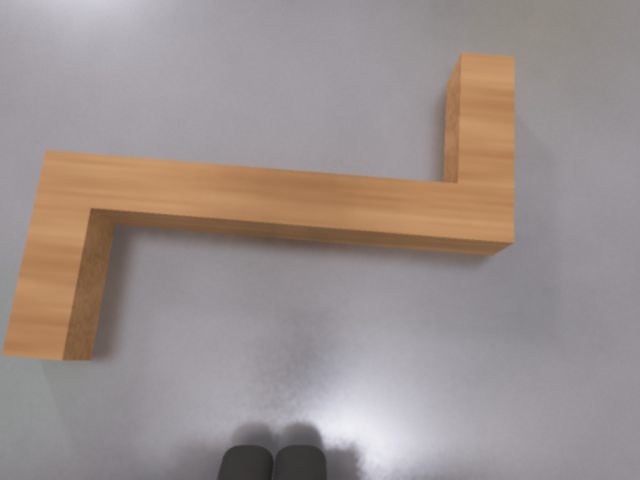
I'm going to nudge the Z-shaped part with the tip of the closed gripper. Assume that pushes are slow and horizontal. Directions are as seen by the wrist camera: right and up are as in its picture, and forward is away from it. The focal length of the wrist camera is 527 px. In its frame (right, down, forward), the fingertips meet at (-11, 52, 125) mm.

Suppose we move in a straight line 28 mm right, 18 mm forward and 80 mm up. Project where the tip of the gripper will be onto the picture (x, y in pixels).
(381, 136)

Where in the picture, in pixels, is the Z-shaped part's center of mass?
(278, 205)

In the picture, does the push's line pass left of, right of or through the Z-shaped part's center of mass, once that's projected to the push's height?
Right of it

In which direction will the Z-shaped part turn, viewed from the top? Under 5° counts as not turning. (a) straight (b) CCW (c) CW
b

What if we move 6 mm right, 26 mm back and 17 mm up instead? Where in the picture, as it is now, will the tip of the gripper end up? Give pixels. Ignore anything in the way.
(292, 425)

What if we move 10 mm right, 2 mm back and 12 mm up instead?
(316, 410)
